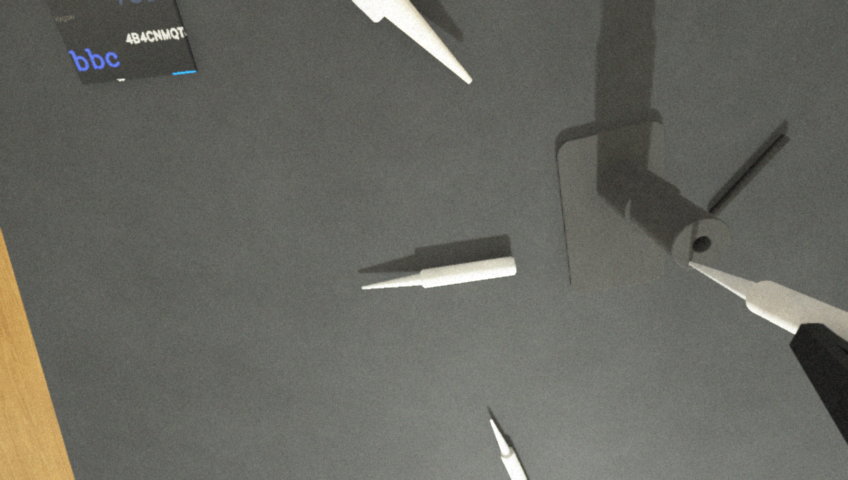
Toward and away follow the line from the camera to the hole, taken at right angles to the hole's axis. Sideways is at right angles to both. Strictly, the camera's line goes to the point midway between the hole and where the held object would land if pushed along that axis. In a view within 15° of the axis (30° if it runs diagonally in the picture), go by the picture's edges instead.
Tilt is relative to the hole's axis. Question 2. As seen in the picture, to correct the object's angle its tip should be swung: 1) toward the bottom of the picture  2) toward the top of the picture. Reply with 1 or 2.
2
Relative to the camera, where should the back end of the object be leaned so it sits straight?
Away from the camera
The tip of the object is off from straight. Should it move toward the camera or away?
toward
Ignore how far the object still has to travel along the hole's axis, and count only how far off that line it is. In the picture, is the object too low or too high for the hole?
It's too low in the picture.
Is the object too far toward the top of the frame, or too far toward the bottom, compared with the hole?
Too far toward the bottom
